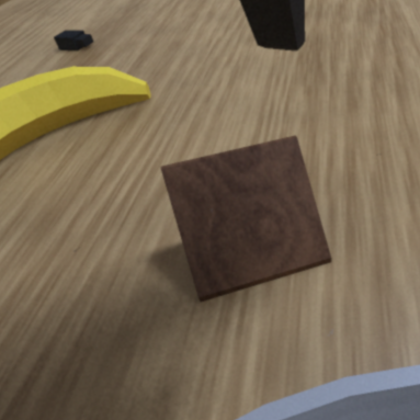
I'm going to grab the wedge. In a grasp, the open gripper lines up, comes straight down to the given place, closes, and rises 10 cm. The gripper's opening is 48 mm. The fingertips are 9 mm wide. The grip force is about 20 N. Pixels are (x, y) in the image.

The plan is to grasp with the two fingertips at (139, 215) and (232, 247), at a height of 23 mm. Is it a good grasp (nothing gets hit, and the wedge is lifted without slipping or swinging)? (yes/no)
no
